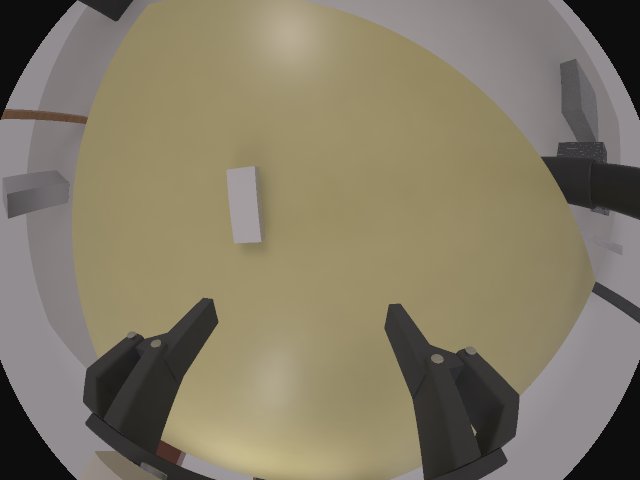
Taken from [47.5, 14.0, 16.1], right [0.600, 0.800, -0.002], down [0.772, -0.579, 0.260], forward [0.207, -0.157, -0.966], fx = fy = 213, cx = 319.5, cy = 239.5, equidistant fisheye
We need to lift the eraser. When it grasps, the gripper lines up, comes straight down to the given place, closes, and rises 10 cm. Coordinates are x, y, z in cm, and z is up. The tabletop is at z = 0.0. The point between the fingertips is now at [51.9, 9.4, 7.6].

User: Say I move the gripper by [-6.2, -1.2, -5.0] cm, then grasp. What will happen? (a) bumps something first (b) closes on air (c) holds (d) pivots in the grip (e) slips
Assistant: b

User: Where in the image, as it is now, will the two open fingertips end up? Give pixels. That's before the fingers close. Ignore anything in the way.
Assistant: [183, 218] and [298, 216]

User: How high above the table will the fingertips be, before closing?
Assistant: 2.6 cm

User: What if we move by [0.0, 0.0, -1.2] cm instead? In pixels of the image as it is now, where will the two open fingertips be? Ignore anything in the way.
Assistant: [224, 300] and [380, 304]

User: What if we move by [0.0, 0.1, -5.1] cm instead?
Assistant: [246, 272] and [367, 274]

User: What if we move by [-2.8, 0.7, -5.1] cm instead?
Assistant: [226, 238] and [353, 240]

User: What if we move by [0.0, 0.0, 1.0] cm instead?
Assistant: [207, 322] and [392, 329]
